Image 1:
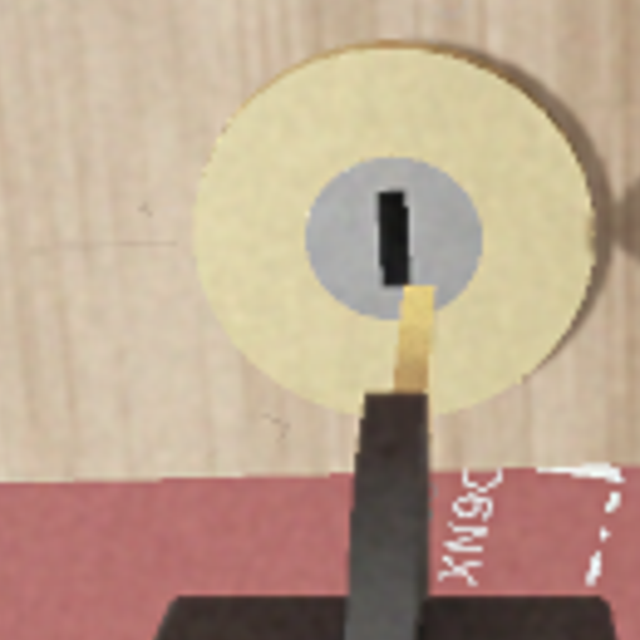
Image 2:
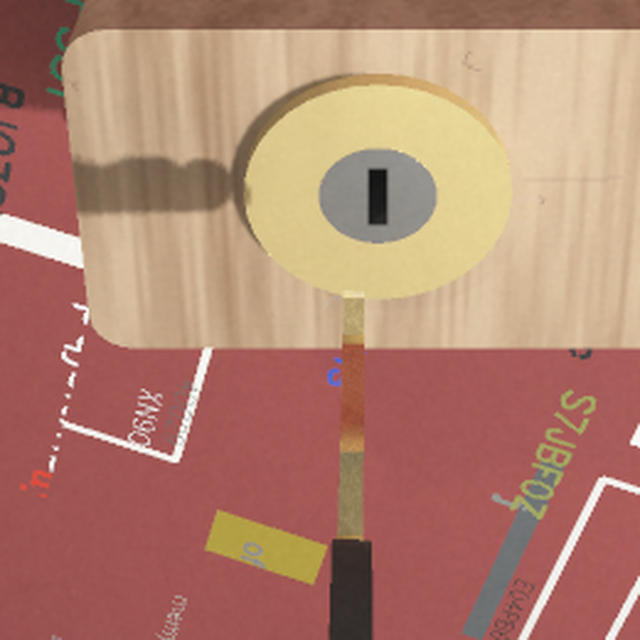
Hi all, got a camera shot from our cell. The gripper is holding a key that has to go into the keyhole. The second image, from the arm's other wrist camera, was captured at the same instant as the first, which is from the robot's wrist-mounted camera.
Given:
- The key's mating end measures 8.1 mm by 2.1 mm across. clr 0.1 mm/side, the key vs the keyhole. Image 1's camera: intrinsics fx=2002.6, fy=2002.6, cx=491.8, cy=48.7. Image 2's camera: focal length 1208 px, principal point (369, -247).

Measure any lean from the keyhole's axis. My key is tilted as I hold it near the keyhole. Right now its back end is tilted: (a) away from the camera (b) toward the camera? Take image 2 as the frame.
a
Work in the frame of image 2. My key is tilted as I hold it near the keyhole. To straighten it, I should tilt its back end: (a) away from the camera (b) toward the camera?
b
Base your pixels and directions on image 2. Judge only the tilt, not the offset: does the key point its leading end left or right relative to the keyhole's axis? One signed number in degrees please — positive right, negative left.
0
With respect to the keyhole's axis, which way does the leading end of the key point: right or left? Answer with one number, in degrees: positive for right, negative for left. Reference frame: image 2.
0
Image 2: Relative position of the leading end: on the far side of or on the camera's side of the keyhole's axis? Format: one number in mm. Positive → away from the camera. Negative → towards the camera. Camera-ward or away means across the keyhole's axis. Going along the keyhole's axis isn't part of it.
+0.1
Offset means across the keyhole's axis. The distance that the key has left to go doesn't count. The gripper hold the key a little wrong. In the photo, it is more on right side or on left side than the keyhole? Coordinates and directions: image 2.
Left side
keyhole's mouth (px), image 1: (393, 239)
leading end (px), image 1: (421, 323)
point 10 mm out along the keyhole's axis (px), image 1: (387, 292)
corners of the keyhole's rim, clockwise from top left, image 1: (376, 190), (406, 189), (411, 287), (381, 288)
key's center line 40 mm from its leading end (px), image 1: (395, 629)
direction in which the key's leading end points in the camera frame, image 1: [0.00, -0.27, 0.96]
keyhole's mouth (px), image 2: (377, 196)
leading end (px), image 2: (353, 299)
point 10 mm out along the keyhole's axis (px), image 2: (378, 259)
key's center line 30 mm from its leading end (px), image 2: (349, 589)
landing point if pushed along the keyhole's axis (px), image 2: (355, 197)
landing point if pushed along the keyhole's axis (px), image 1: (427, 237)
